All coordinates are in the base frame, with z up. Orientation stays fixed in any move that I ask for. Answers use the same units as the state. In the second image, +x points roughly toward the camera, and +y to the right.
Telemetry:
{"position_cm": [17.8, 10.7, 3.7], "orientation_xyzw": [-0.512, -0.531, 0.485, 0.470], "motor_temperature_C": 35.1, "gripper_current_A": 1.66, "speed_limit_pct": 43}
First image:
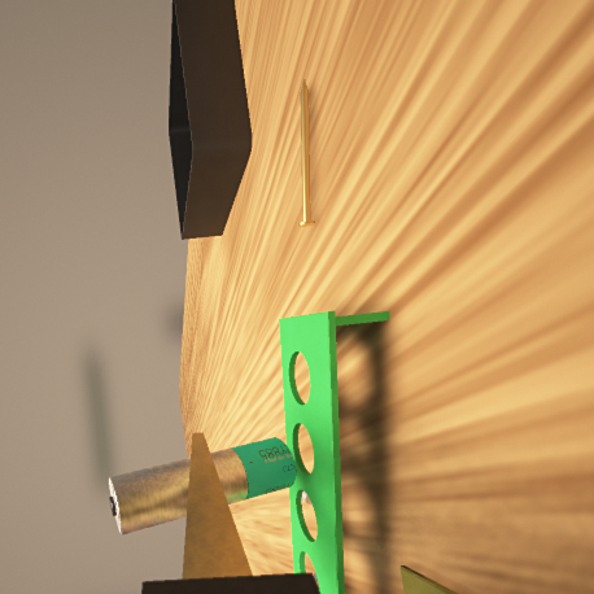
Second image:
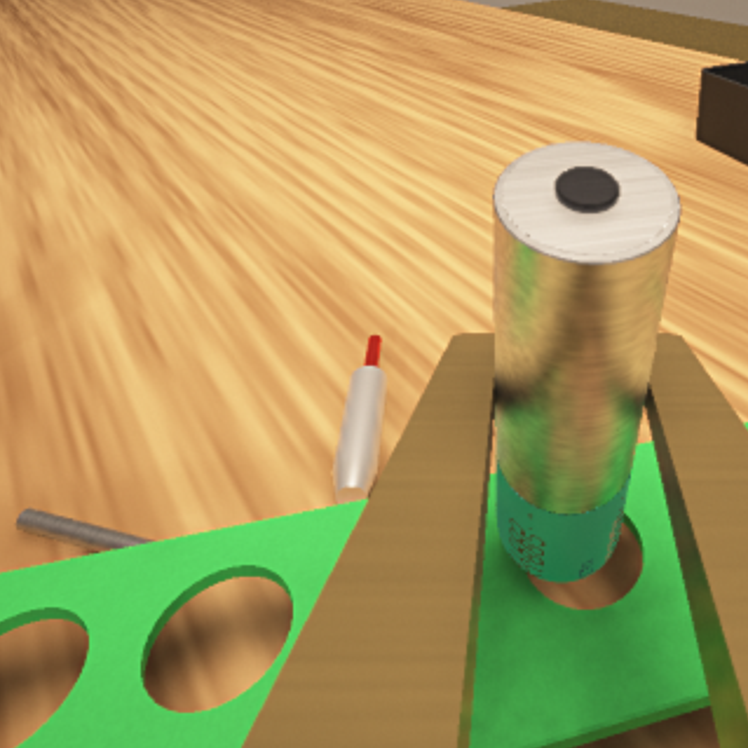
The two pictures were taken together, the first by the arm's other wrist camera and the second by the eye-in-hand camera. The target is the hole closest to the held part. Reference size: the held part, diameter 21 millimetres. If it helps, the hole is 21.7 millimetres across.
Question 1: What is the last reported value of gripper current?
1.66 A
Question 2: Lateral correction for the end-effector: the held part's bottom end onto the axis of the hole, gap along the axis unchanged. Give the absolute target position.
[17.7, 11.1, 3.7]
